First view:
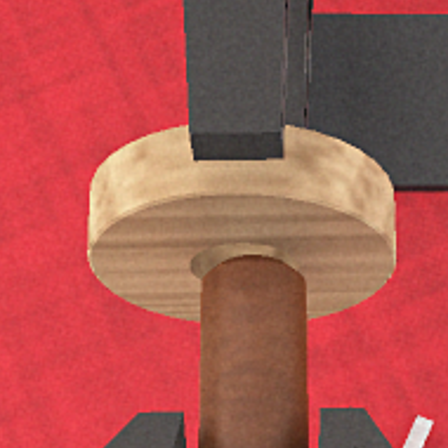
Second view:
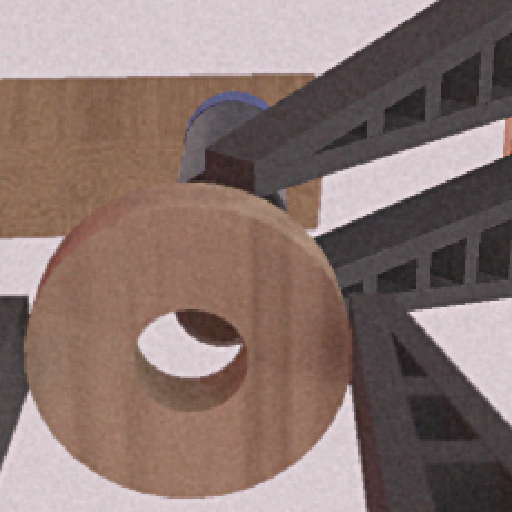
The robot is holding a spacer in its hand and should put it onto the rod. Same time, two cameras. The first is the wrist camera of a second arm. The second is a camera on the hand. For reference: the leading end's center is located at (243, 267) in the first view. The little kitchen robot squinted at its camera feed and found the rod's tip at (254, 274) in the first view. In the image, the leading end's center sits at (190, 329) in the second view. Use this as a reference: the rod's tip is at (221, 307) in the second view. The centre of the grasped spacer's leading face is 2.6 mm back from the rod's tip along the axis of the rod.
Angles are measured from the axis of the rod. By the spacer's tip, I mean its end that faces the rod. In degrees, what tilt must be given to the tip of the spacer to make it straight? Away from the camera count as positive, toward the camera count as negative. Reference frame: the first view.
-3.8°
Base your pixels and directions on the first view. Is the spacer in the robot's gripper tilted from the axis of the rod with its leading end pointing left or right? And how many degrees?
0.4 deg right
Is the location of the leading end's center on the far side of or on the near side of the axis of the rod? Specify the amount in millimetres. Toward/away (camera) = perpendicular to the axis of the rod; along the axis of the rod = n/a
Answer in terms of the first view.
3.4 mm to the far side
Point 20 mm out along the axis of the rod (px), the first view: (254, 110)
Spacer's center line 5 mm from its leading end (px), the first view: (243, 224)
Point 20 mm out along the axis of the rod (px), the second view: (214, 397)
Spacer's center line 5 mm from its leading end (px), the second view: (190, 350)
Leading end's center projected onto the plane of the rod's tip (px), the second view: (191, 318)
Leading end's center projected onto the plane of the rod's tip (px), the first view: (243, 289)
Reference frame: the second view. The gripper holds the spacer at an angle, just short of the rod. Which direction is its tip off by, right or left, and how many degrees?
Left, 3.8 degrees
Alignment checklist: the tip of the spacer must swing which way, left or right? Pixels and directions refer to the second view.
right
